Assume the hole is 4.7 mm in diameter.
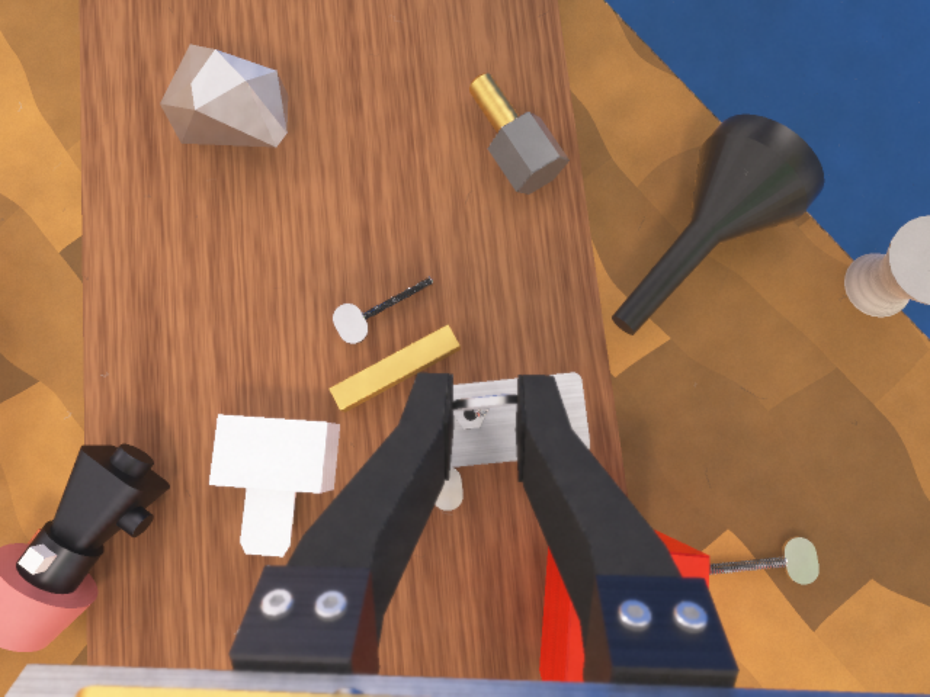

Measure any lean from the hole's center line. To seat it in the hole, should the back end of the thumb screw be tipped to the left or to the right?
left
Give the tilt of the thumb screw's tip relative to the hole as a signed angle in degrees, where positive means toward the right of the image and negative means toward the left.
-2°
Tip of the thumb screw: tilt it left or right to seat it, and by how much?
Right by 2°
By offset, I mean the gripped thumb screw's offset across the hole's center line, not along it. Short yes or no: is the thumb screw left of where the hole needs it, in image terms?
No
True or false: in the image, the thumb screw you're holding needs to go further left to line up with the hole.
True
